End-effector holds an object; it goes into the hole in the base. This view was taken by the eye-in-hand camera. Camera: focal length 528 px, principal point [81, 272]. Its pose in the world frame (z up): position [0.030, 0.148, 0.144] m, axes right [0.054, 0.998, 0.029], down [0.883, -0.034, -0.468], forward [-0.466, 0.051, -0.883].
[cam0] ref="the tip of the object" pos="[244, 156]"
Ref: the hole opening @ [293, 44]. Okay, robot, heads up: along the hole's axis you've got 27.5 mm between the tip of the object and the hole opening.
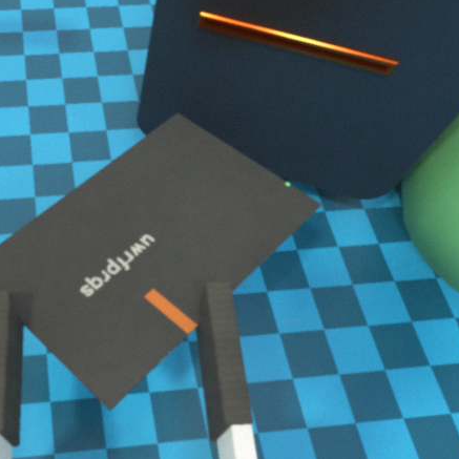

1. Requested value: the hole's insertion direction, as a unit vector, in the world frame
[-0.92, 0.39, 0.00]
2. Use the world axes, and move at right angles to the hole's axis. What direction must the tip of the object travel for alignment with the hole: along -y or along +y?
+y
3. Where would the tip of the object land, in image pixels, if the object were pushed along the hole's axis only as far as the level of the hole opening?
[261, 95]
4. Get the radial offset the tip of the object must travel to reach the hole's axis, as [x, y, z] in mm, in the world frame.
[1.1, 2.5, 20.5]
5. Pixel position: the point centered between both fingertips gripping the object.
[107, 303]
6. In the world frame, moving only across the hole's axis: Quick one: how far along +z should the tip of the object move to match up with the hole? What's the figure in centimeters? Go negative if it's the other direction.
2.0
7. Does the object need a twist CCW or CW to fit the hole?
It needs a 5.0° twist CW.
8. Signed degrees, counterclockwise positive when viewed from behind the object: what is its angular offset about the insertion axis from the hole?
+5.0
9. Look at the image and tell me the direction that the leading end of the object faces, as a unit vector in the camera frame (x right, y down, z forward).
[0.72, -0.59, 0.36]
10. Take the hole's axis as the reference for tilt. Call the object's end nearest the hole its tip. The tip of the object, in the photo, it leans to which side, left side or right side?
right
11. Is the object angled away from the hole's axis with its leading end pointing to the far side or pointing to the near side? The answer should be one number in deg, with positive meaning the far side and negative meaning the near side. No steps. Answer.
4.8
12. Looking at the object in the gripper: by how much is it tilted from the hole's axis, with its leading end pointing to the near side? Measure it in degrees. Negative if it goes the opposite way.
-4.8
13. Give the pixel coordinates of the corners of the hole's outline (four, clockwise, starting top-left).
[205, 19], [389, 66], [385, 71], [203, 24]
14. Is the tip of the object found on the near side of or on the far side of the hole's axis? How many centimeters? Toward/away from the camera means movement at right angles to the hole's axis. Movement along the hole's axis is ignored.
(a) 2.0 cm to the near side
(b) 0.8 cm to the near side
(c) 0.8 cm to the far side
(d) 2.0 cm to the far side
d
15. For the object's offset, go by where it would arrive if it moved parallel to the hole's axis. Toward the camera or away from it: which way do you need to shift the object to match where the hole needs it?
Toward
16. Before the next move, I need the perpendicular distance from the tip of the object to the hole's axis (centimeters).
2.1
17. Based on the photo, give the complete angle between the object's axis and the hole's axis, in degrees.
26.6
